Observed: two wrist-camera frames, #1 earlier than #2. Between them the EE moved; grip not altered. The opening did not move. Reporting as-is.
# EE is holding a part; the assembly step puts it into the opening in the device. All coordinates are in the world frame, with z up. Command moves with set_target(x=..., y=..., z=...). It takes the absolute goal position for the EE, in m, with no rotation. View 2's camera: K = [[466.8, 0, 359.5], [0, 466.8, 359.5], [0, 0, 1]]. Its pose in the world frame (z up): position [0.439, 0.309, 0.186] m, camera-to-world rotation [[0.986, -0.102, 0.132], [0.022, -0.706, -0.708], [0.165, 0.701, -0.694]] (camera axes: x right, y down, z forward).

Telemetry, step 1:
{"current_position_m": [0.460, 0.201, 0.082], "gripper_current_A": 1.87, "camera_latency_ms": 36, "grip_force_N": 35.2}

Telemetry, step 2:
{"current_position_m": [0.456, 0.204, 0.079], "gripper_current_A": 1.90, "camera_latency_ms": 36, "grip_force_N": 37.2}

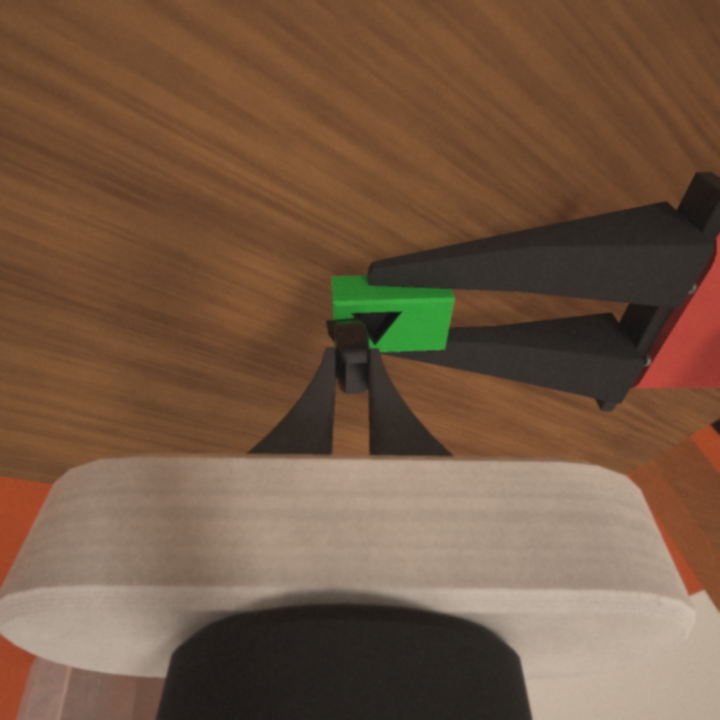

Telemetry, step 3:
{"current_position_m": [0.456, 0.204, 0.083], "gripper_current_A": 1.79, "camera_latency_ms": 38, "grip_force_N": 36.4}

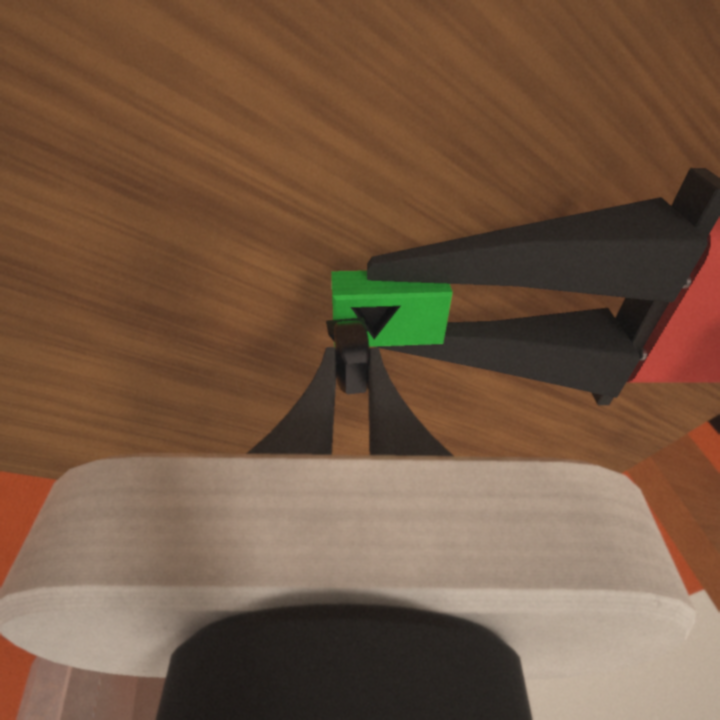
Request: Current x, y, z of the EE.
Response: [0.456, 0.204, 0.083]
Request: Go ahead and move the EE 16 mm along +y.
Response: set_target(x=0.456, y=0.220, z=0.083)
